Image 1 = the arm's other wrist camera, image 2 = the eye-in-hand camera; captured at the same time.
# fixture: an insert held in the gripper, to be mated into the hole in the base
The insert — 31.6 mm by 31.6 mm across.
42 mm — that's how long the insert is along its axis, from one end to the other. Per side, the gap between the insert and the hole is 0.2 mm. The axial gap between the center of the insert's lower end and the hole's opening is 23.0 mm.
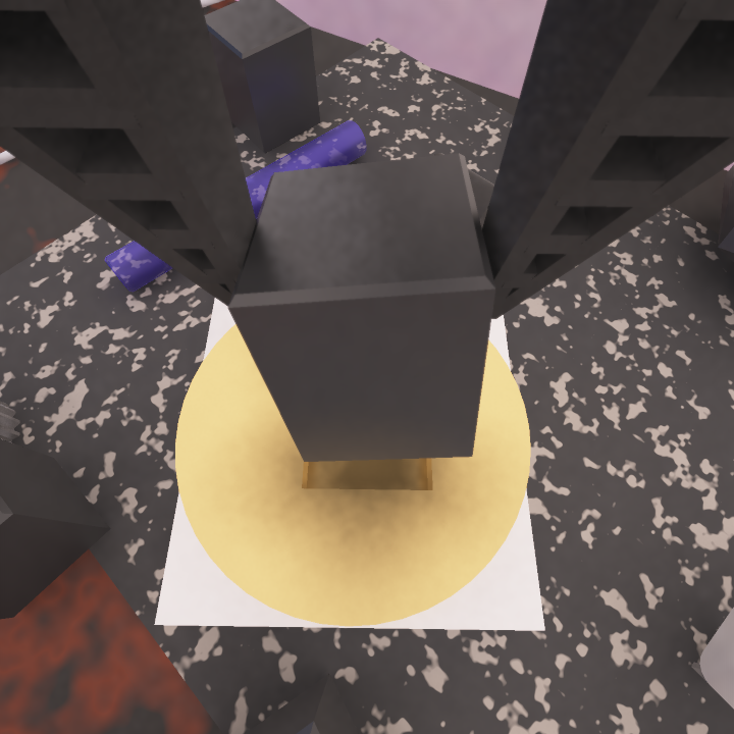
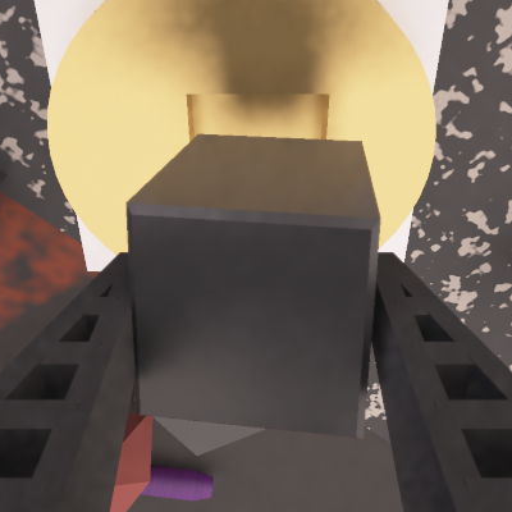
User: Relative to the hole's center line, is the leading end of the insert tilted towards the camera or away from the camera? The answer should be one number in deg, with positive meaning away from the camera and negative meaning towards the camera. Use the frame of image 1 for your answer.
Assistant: -14
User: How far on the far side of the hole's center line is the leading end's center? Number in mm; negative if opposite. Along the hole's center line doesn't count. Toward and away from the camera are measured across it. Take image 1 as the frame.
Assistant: 0.3
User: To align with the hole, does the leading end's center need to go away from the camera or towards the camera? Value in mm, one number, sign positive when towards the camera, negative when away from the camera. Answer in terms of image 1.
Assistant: 0.3
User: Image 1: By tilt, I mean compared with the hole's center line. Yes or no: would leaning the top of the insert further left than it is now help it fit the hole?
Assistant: no
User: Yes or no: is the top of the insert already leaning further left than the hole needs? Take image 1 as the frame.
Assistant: yes
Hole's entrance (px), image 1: (368, 426)
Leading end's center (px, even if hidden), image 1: (386, 394)
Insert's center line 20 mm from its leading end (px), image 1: (377, 328)
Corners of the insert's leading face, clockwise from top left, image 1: (324, 346), (451, 338), (465, 454), (311, 459)
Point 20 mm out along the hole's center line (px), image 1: (368, 399)
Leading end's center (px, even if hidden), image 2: (277, 212)
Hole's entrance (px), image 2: (257, 156)
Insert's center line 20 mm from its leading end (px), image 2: (266, 254)
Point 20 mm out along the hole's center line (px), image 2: (258, 204)
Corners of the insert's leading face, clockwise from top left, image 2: (205, 138), (355, 145), (346, 284), (206, 273)
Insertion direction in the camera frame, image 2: [0.00, -0.49, 0.87]
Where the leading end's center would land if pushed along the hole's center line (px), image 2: (274, 156)
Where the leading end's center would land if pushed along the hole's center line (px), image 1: (382, 426)
